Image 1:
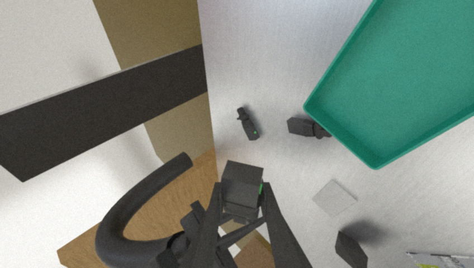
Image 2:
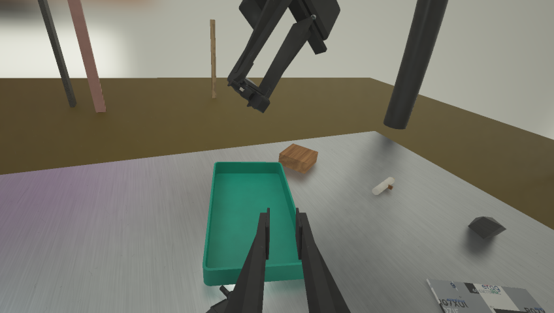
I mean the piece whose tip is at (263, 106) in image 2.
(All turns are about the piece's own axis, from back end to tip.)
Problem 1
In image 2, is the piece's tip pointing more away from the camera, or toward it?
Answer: toward

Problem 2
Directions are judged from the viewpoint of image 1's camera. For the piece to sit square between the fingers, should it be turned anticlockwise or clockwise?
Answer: anticlockwise
